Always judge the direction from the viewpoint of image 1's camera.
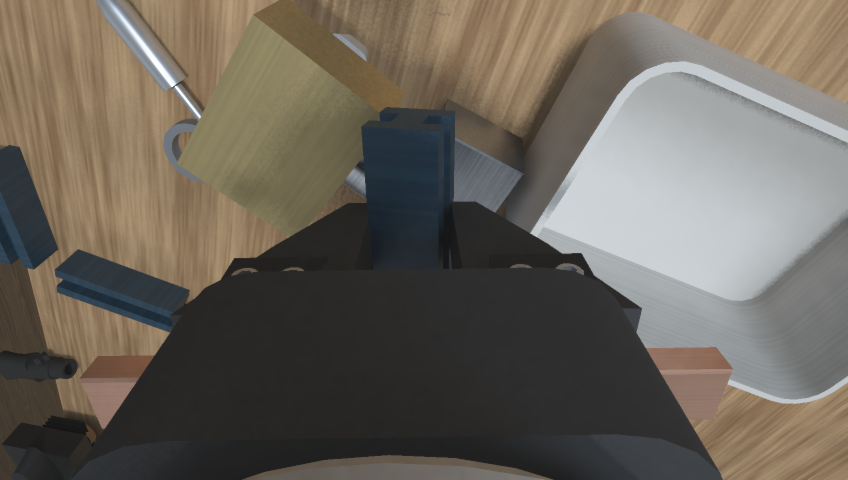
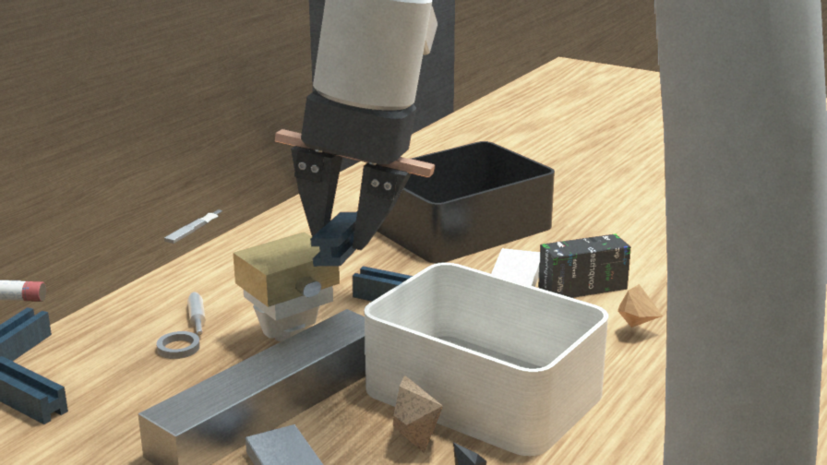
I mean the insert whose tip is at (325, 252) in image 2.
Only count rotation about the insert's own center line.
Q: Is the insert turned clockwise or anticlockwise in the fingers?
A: Clockwise
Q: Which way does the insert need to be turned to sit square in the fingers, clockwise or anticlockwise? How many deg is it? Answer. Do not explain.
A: 15 degrees anticlockwise
